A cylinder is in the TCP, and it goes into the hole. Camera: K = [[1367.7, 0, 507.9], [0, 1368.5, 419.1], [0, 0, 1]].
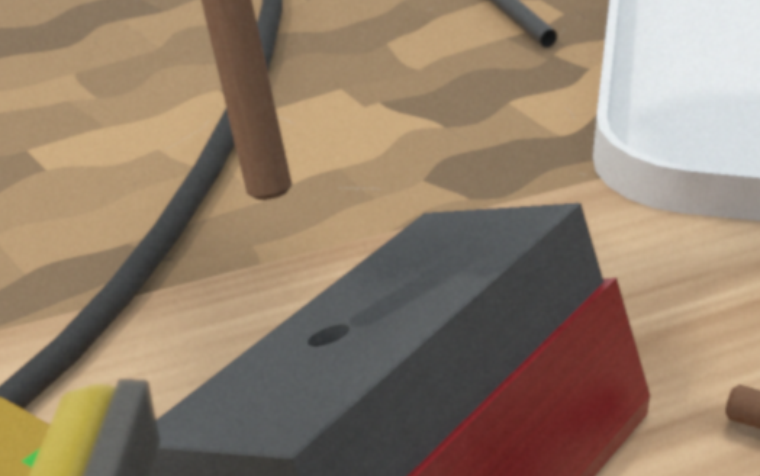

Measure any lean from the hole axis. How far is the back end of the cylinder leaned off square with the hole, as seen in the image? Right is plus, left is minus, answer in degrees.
9°

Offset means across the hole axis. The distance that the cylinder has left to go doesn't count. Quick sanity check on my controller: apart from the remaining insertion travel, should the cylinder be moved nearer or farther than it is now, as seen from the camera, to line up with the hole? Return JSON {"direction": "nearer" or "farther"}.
{"direction": "farther"}

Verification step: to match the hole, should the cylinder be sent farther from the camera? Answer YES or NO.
YES
